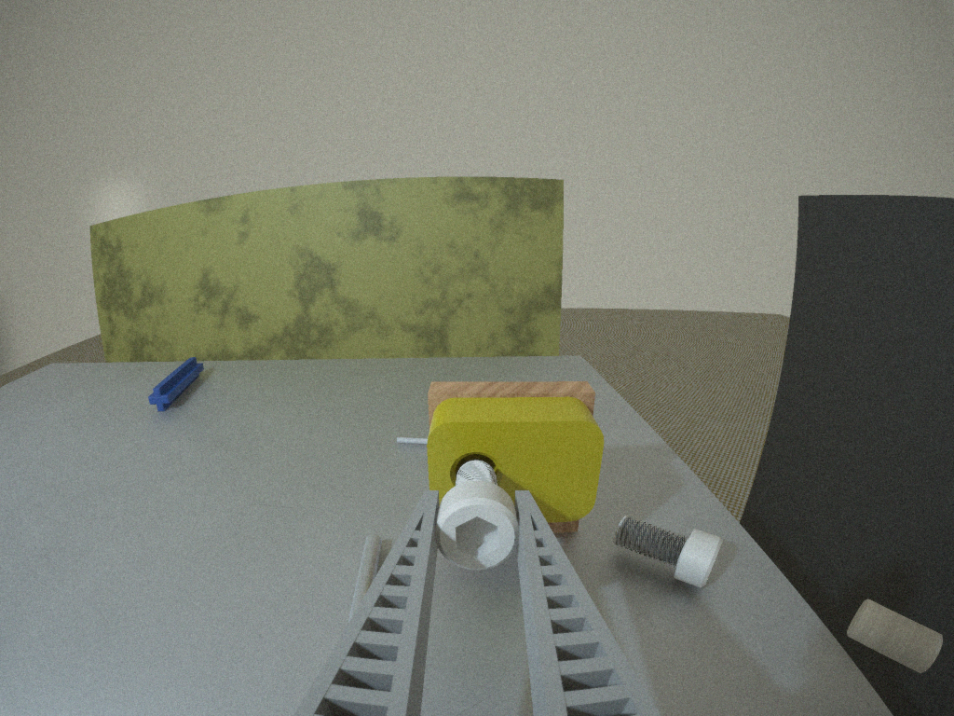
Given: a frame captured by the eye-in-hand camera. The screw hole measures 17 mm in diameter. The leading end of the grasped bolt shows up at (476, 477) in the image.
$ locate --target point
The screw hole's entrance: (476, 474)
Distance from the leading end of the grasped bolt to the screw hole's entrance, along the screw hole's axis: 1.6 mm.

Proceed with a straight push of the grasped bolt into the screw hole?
No. Tilt the grasped bolt's tail end 12 degrees away from the camera, pivoting on its leading end. Then slide it straight in.
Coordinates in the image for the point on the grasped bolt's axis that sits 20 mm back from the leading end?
(476, 497)
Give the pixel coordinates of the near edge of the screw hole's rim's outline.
(476, 456)
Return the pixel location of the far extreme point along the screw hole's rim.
(476, 492)
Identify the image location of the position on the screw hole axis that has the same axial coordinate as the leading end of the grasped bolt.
(476, 476)
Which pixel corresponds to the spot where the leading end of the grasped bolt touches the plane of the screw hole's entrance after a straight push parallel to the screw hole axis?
(476, 475)
